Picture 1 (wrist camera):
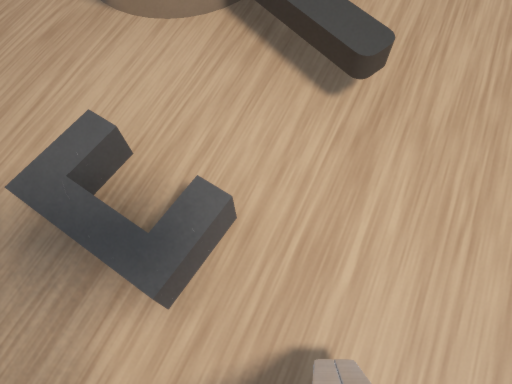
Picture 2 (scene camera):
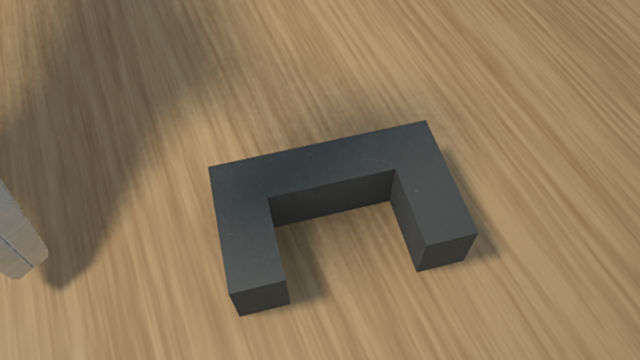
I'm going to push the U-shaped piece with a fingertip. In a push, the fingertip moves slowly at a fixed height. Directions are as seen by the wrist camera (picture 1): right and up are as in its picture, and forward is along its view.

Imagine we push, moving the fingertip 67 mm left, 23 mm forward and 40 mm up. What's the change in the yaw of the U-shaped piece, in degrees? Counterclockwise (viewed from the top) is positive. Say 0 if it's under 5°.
0
